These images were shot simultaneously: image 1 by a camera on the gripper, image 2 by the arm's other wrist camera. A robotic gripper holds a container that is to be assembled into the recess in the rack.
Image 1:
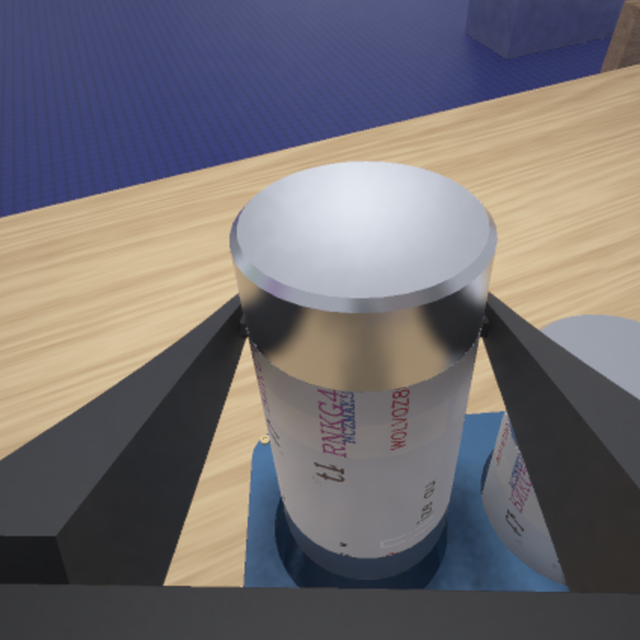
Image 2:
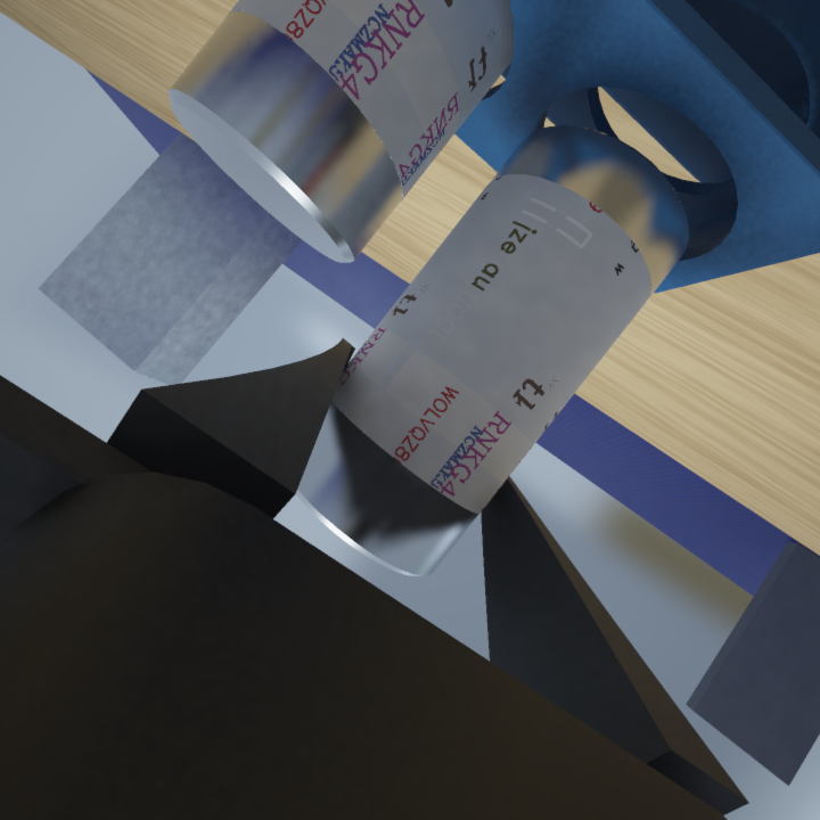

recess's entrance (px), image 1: [361, 518]
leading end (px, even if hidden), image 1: [365, 496]
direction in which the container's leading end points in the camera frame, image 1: [0.03, 0.77, 0.64]
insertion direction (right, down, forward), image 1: [0.02, 0.77, 0.64]
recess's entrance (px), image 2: [622, 187]
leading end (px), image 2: [595, 204]
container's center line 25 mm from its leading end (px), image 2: [546, 266]
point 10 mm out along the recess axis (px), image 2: [601, 212]
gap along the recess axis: 6.3 mm
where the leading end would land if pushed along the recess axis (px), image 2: [608, 188]
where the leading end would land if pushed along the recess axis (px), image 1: [365, 505]
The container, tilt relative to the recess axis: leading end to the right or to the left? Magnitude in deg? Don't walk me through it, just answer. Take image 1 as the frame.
0 degrees
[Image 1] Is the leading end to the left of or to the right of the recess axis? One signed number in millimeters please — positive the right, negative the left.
1.8
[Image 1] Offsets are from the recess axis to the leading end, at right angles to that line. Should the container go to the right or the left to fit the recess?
It should go to the left.
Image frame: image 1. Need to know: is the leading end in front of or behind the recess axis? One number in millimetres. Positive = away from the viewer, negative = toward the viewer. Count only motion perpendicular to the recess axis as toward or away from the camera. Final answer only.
5.2
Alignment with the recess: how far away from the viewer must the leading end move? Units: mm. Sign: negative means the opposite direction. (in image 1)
-5.2
